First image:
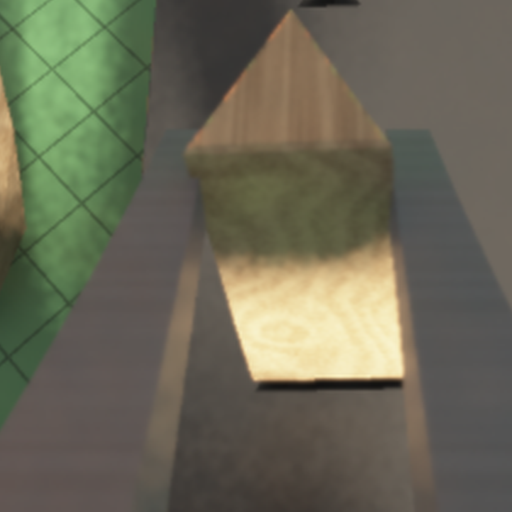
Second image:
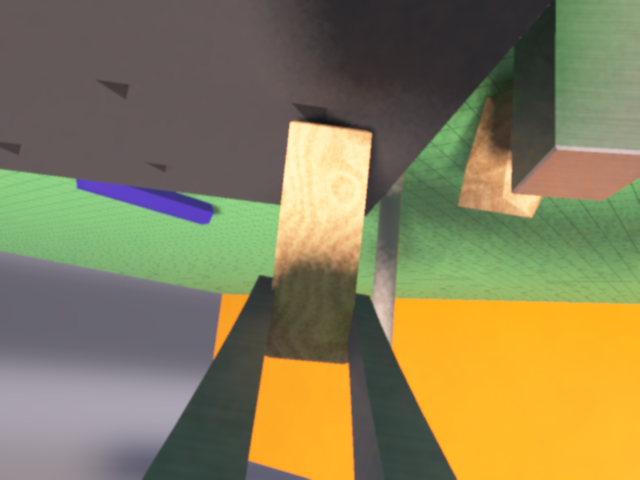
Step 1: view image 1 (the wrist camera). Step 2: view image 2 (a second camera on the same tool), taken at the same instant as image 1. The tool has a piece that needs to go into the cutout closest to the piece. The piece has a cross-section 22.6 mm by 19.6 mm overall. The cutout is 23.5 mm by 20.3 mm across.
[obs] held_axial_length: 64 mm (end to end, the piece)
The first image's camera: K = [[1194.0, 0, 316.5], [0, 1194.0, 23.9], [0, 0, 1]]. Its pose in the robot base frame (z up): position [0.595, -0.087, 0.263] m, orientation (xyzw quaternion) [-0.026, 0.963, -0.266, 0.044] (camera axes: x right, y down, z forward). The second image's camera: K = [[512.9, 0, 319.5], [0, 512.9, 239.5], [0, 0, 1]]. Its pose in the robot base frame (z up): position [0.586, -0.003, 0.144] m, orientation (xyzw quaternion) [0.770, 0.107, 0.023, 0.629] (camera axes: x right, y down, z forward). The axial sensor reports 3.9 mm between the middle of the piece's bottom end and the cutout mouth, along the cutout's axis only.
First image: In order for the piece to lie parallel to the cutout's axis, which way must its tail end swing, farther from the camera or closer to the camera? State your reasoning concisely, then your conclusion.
Leading end at (329, 338)
50 mm back along its center line: (299, 164)
If it were straight, that would be at (302, 213)
The difference has a component of 49.7 px farther from the camera
At about 7.85 px/mm, that's 49.7 / 7.85 = 6.3 mm
Its tail end leans asin(6.3 / 50) = 7° that way, so its leading end points closer to the camera
Answer: Closer
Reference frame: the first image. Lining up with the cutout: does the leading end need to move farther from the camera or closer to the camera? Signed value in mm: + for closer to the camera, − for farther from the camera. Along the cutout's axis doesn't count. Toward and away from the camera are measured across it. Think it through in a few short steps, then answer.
The first image: leading end at (329, 338), cutout at (331, 345)
The second image: leading end at (328, 132), cutout at (330, 119)
Let g be the gap along the axis, d the offset away from the first image's camera, and s the offset to the right in the first image
s ≈ 0.0 mm
In the first image it looks 1.1 mm out along the axis: 0.28 g + 0.96 d = 1.1
In the second image it looks 3.5 mm out along the axis: 0.9 g + 0.42 d + 0.05 s = 3.5
Solving: g = 3.9 mm, d = 0.0 mm
Answer: 0.0
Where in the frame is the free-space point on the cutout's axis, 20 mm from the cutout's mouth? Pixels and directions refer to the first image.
(322, 305)
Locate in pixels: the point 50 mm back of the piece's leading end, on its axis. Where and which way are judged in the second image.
(310, 306)
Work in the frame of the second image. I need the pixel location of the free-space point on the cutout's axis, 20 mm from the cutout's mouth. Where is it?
(323, 185)
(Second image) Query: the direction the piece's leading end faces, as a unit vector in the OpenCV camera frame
[0.10, -0.99, 0.08]
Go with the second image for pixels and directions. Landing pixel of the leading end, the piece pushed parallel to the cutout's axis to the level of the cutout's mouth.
(330, 119)
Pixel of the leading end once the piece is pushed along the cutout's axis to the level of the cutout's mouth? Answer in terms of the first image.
(331, 345)
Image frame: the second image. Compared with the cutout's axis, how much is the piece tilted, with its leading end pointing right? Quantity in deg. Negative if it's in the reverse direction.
0
